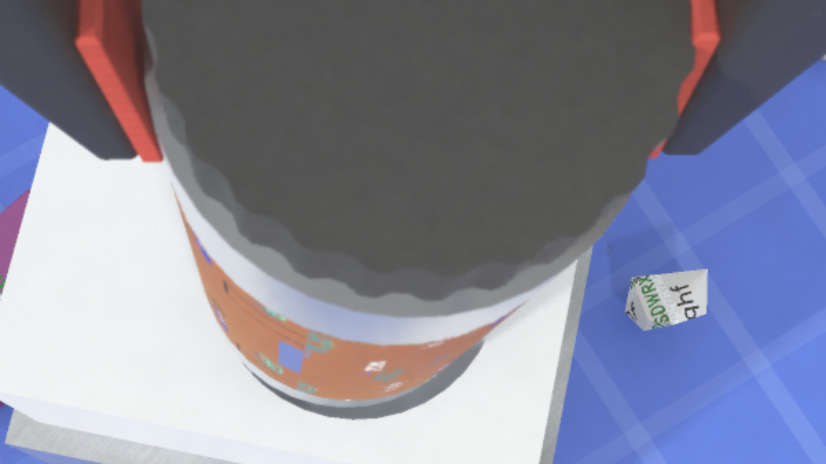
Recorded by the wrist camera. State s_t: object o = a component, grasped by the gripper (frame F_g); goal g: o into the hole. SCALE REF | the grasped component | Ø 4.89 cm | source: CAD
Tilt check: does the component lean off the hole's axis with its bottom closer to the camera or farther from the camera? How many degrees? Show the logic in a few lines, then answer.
Bottom at (345, 269)
50 mm back along its center line: (366, 201)
If it were straight, that would be at (328, 168)
The difference has a component of 37.1 px closer to the camera
At about 6.95 px/mm, that's 37.1 / 6.95 = 5.3 mm
Its upper end leans asin(5.3 / 50) = 6° that way, so its bottom points farther from the camera
=> 6 deg farther
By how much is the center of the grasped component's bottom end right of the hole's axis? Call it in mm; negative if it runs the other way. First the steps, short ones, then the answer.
Bottom at (345, 269), hole at (358, 280)
Gap along the axis ≈ 5.0 mm
Pushed straight in, it lands at (346, 277)
Its miss has a component of 10.6 px left
Scale that way ≈ 5.57 px/mm
Offset = 10.6 / 5.57 = 1.9 mm
=> -1.9
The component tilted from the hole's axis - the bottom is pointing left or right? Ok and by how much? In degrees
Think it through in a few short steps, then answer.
Bottom at (345, 269)
50 mm back along its center line: (366, 201)
If it were straight, that would be at (328, 168)
The difference has a component of 32.6 px right
At about 7.31 px/mm, that's 32.6 / 7.31 = 4.5 mm
Its upper end leans asin(4.5 / 50) = 5° that way, so its bottom points left
=> 5 deg left
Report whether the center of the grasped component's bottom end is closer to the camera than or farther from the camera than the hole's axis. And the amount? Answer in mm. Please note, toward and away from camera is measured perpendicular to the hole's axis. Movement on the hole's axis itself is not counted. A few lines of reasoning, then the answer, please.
Bottom at (345, 269), hole at (358, 280)
Gap along the axis ≈ 5.0 mm
Pushed straight in, it lands at (346, 277)
Its miss has a component of 4.6 px farther from the camera
Scale that way ≈ 5.37 px/mm
Offset = 4.6 / 5.37 = 0.9 mm
=> 0.9 mm farther
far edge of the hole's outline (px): (337, 148)
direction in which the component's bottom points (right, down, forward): [-0.12, 0.09, 0.99]
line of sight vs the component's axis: 11 deg
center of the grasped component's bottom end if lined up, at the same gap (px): (356, 272)
